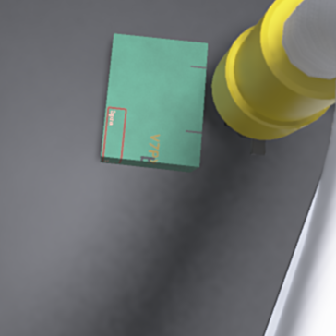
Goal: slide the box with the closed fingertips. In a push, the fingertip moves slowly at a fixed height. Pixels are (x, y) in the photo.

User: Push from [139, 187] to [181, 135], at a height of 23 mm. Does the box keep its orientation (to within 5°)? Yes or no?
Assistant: No
